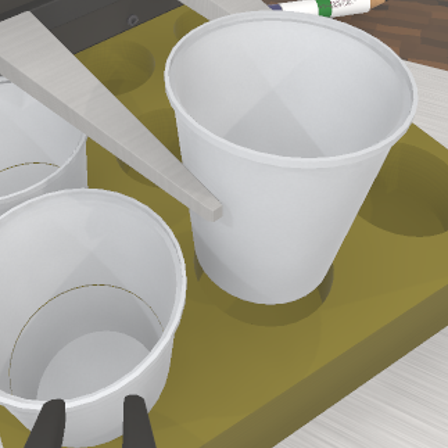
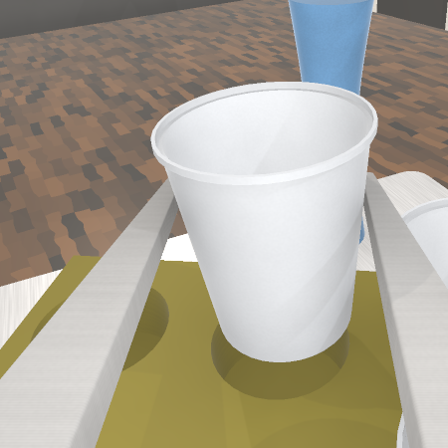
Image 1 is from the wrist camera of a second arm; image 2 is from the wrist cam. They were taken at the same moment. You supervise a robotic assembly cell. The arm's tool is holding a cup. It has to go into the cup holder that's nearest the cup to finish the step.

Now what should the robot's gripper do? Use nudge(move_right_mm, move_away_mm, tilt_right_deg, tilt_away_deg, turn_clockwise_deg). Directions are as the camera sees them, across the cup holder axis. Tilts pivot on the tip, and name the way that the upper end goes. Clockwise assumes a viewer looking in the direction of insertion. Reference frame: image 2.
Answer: nudge(-2.4, -0.6, 2, 0, 0)

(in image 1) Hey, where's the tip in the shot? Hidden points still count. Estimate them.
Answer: (261, 242)

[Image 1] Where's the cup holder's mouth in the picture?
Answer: (262, 260)

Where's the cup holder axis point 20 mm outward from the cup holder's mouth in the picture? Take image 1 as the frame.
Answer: (266, 224)

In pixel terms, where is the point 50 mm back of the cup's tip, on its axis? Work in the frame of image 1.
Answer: (279, 126)

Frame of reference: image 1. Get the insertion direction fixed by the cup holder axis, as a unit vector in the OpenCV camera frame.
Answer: [0.04, 0.76, 0.65]

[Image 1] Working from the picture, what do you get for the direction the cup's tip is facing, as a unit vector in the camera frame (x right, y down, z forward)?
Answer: [0.01, 0.78, 0.63]

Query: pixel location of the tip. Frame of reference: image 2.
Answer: (285, 308)

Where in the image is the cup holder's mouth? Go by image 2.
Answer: (280, 339)

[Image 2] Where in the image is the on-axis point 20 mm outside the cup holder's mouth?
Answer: (277, 294)

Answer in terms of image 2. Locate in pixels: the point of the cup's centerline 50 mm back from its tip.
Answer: (271, 177)

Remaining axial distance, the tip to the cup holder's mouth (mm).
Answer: 13.0 mm

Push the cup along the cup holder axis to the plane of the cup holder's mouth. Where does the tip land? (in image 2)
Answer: (287, 337)

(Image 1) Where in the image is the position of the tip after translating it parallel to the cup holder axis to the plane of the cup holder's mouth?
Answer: (259, 265)

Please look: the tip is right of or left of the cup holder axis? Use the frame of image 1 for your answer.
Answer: left

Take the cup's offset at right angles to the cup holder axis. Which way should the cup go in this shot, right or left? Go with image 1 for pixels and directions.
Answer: It should go right.
